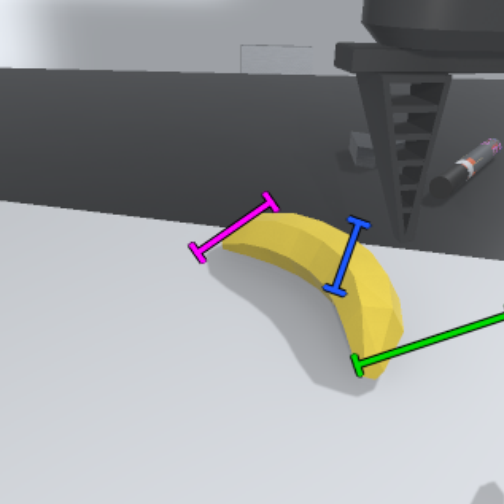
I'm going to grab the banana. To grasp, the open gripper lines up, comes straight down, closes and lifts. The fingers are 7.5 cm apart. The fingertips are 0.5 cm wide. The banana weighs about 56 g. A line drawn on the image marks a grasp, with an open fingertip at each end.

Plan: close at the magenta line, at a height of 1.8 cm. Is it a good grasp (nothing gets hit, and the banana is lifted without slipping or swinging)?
No.
